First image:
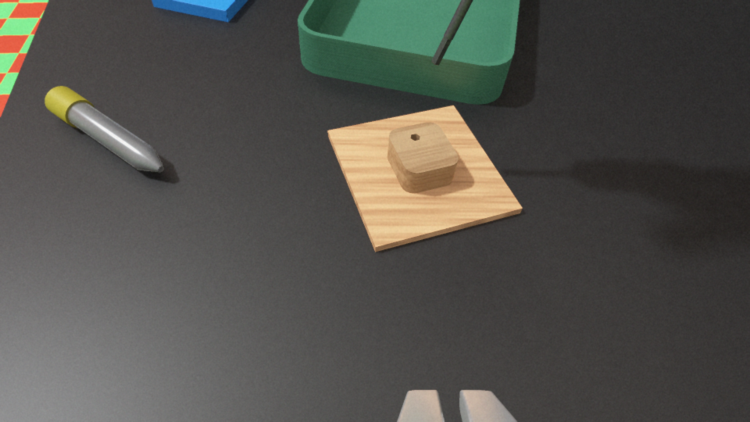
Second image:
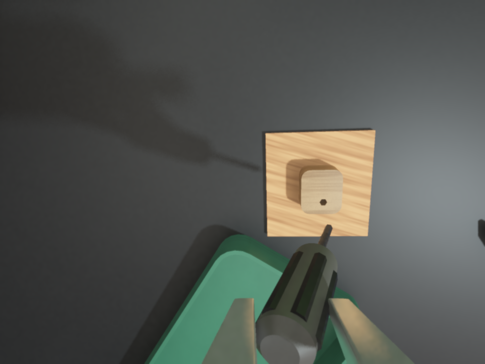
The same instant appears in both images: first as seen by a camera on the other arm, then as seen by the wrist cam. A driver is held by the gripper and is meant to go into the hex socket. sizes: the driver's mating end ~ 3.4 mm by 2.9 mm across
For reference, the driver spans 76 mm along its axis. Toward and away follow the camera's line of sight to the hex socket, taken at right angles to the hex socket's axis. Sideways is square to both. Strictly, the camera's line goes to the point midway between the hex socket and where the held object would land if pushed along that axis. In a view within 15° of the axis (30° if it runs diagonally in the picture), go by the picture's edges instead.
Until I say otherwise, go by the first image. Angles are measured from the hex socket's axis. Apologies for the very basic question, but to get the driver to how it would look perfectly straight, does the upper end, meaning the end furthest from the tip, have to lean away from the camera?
No

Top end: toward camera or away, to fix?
toward
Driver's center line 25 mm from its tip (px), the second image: x=319, y=252
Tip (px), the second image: x=329, y=227
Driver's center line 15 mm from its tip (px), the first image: x=455, y=23
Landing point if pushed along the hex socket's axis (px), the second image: x=317, y=202
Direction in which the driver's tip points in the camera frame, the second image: [0.40, -0.25, 0.88]
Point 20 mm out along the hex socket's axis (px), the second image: x=330, y=215
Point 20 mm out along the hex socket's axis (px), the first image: x=421, y=97

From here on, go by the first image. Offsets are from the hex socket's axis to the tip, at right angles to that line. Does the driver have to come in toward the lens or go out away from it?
in

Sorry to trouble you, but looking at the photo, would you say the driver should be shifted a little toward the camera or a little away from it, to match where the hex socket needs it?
toward
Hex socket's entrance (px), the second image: x=323, y=202
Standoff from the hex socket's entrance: 34 mm
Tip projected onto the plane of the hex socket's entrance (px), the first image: x=422, y=135

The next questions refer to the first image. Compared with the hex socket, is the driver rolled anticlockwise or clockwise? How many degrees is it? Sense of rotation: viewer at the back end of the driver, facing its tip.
Unclear from this view: somewhere between 20° clockwise and 20° anticlockwise. A closer look or another angle would help.
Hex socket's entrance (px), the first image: x=415, y=137
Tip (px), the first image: x=435, y=62

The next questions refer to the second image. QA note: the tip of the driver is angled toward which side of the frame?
Right

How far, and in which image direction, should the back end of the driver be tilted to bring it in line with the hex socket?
17° to the right

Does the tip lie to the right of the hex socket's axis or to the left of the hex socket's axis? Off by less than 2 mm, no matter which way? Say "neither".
Left
